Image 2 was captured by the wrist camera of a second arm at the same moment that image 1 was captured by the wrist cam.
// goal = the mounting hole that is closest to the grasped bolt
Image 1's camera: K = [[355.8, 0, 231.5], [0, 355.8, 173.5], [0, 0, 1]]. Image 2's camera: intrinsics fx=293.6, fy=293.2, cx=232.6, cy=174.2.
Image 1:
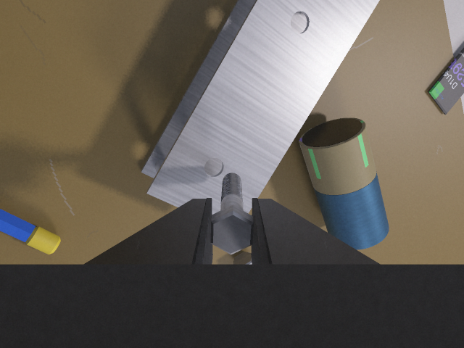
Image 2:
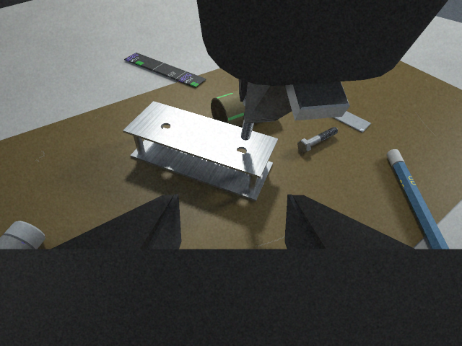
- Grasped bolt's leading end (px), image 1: (232, 181)
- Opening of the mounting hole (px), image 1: (214, 167)
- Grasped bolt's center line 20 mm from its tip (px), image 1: (232, 206)
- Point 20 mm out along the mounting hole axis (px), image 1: (232, 188)
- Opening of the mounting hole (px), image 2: (241, 150)
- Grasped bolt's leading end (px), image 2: (245, 136)
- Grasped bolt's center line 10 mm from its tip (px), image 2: (247, 127)
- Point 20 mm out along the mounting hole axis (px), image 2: (244, 124)
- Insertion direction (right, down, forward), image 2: [-0.05, 0.66, 0.75]
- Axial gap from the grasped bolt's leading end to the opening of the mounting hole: 0.0079 m
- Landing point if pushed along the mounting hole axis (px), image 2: (244, 146)
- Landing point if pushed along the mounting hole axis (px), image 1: (224, 173)

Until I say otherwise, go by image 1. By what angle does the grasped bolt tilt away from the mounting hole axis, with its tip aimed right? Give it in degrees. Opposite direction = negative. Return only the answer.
18

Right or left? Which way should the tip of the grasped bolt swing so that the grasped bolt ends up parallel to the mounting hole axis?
Left

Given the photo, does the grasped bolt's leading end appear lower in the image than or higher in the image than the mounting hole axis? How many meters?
0.0025 m lower
